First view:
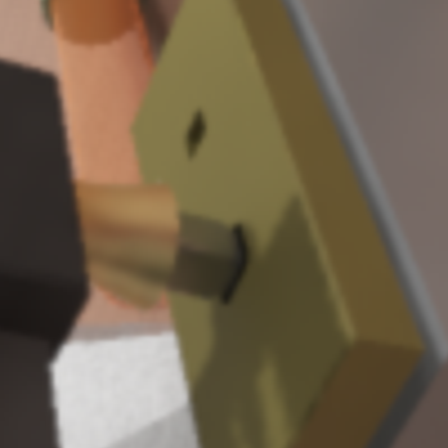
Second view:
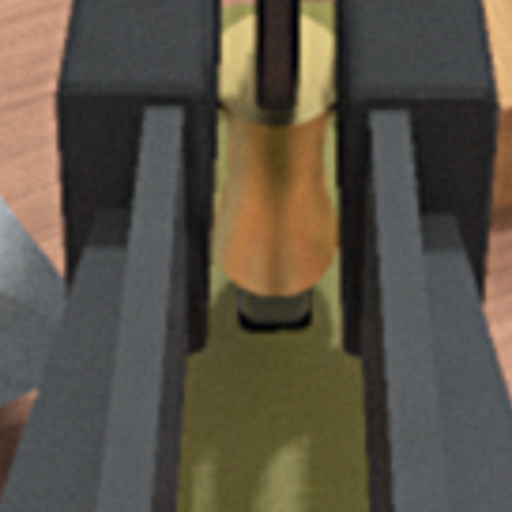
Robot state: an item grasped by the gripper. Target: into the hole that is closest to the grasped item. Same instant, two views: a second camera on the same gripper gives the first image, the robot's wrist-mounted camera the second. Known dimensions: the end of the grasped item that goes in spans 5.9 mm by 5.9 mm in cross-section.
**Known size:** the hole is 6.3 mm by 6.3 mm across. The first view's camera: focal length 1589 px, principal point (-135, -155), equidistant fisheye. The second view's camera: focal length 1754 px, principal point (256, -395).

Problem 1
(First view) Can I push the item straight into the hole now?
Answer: Yes. It's lined up and straight, so guide it straight in.
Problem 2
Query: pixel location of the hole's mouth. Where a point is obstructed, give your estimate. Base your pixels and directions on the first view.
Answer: (231, 263)
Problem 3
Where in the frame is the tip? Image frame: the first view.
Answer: (229, 264)
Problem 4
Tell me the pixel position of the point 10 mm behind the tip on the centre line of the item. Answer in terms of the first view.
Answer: (128, 240)
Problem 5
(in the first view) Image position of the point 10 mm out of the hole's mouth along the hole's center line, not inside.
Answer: (129, 243)
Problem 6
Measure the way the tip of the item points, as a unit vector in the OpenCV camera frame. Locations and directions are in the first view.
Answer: [0.95, 0.28, 0.11]
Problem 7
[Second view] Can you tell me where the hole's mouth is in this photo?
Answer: (275, 302)
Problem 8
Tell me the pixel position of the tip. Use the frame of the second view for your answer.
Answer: (274, 301)
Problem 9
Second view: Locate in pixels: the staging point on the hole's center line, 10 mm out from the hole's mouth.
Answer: (270, 211)
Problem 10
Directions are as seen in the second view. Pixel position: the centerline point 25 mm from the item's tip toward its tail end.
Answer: (277, 64)
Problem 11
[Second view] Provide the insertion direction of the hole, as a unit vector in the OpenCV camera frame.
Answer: [0.04, 0.91, 0.42]
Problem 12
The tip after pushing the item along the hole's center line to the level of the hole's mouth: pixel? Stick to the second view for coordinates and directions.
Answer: (274, 303)
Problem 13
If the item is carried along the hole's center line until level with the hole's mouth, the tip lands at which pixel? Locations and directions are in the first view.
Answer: (231, 264)
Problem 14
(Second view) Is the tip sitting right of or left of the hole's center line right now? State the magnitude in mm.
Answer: 0.0 mm
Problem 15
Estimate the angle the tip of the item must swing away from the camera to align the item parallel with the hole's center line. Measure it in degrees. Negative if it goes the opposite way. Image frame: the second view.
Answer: 0
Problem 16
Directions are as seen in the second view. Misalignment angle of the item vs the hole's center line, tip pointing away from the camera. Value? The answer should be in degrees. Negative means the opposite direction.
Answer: 0
